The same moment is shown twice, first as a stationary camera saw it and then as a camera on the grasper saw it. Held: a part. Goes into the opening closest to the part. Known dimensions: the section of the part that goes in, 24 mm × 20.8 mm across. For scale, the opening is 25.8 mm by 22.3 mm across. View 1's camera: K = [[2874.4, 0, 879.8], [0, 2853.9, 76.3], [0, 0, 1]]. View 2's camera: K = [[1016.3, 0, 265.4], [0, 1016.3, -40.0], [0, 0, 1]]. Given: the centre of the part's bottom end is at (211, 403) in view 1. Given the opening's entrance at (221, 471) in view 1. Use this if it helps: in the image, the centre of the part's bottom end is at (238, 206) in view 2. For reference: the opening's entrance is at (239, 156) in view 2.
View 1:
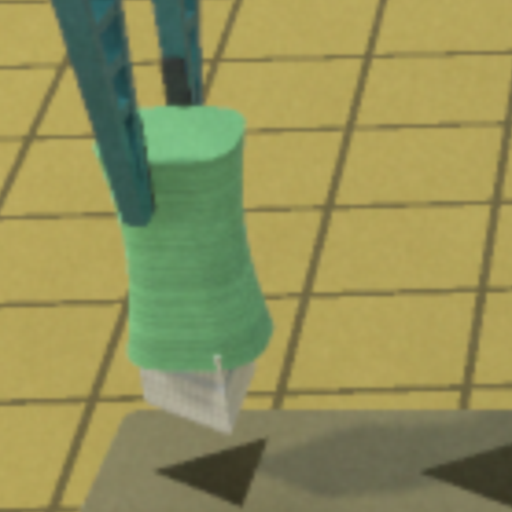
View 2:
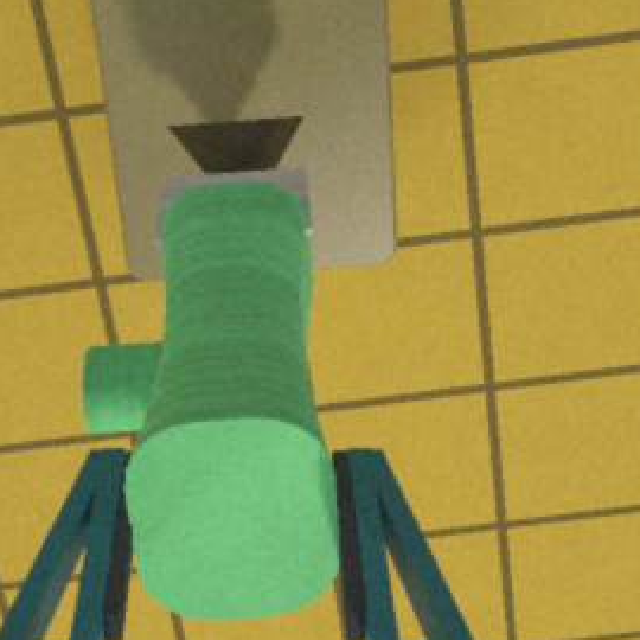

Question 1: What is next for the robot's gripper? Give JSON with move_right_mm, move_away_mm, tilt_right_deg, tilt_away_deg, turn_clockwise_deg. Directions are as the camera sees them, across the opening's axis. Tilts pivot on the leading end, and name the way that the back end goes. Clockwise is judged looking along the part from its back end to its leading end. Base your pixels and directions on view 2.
{"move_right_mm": 0.0, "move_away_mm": 0.0, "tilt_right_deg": 0, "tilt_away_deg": 0, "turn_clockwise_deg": 0}
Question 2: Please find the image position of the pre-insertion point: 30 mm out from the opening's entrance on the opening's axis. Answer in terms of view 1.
(203, 353)
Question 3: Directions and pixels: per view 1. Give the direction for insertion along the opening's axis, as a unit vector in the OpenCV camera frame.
[0.01, 0.89, 0.46]
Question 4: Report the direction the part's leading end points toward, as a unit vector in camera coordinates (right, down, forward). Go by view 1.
[0.02, 0.89, 0.46]
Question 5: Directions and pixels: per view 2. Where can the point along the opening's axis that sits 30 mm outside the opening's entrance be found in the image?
(237, 249)
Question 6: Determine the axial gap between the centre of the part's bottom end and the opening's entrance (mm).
17.3 mm
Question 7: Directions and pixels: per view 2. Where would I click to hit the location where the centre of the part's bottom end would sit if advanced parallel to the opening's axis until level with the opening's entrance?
(239, 156)
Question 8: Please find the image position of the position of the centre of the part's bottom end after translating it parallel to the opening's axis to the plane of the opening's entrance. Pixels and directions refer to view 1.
(221, 471)
